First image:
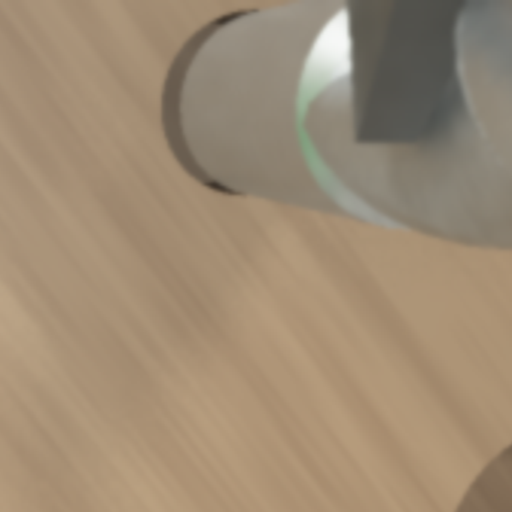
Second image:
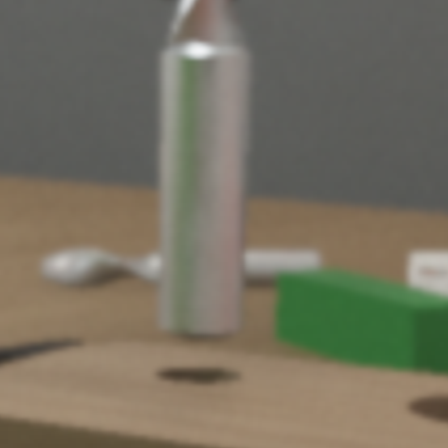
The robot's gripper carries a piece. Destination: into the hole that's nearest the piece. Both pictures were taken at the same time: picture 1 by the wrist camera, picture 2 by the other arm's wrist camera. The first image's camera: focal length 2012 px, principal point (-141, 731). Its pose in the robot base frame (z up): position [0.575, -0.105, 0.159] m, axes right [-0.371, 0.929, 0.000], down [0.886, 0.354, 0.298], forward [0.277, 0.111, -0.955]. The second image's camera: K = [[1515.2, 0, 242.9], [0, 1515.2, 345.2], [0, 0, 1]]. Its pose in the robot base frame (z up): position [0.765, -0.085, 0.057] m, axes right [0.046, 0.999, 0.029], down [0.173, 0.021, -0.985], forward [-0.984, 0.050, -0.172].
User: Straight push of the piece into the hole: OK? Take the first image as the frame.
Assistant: Yes. It's lined up and straight, so slide it straight in.
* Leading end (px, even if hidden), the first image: (266, 104)
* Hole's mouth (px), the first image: (249, 104)
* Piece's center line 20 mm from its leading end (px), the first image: (337, 104)
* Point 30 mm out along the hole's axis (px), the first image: (355, 104)
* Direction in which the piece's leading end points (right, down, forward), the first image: [0.00, -0.30, 0.95]
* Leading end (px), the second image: (200, 334)
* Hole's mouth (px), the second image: (199, 375)
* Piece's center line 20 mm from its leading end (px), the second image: (204, 184)
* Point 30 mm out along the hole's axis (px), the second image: (204, 150)
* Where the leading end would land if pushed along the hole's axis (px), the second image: (199, 375)
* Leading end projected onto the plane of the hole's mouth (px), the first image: (250, 104)
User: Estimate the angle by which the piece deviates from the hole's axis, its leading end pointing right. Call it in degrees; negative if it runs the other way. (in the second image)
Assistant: 0
